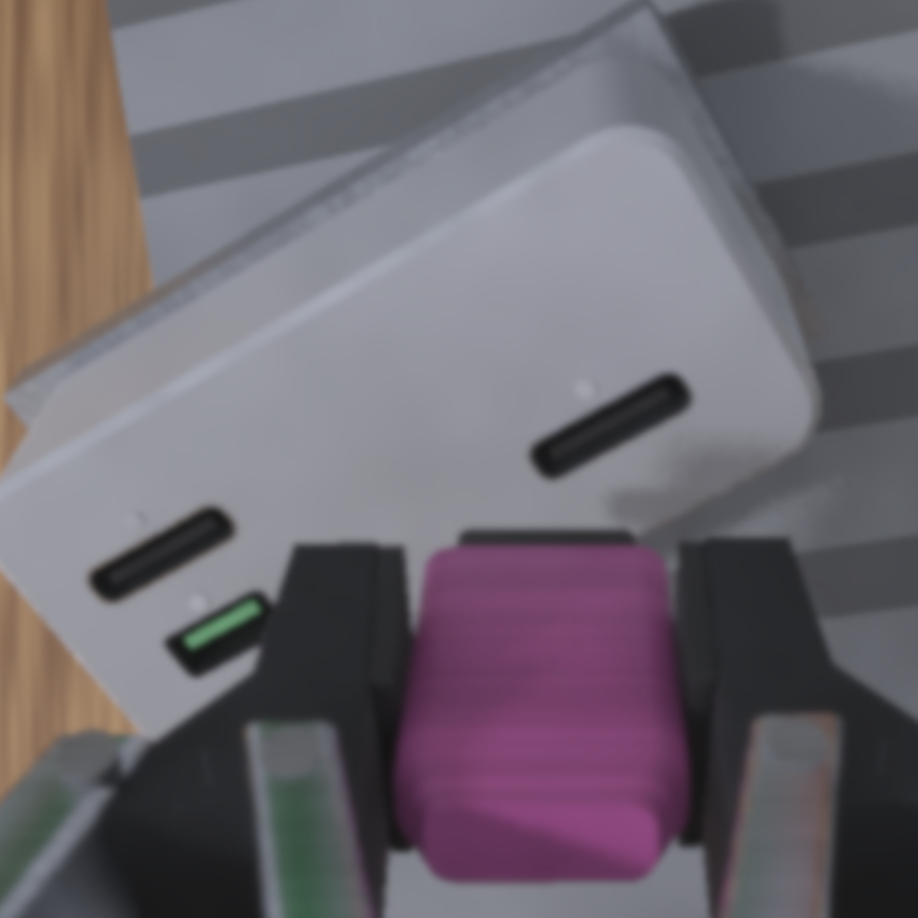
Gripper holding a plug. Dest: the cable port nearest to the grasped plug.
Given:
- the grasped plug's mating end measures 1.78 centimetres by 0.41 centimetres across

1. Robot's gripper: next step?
Roll the plug 31 degrees anticlockwise, as seen from its back end. Move the plug 6.8 mm to the right and 5.6 mm nearer to the camera. Then guide it straight in.
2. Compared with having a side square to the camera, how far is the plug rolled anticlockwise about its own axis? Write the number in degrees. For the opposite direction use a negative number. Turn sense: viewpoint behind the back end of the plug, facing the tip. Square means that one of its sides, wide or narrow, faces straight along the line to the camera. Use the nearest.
+1
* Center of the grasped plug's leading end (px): (546, 545)
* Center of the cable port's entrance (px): (609, 426)
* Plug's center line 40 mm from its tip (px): (541, 793)
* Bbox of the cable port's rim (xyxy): [531, 375, 689, 476]
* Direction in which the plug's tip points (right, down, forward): [0.00, -0.47, 0.88]
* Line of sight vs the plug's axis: 30 degrees
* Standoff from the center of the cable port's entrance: 15.7 mm
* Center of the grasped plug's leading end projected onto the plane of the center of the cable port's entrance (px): (547, 475)
